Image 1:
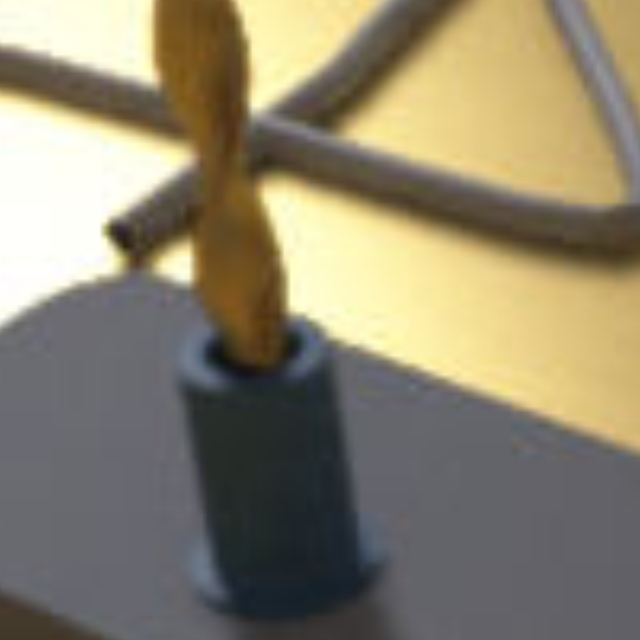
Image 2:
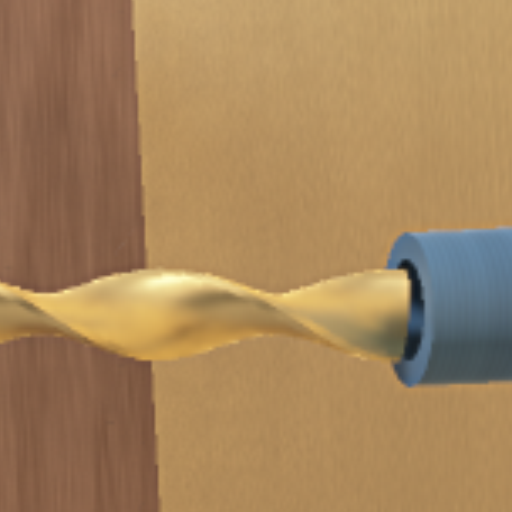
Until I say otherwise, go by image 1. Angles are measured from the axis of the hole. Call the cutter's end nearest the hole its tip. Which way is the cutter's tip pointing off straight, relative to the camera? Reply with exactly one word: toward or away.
toward
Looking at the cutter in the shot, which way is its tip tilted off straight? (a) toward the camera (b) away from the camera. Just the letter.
a
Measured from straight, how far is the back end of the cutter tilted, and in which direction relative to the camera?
3°, away from the camera
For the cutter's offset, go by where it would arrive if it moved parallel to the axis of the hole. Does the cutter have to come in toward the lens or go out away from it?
out
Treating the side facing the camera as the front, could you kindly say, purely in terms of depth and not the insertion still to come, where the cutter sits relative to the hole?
In front of it
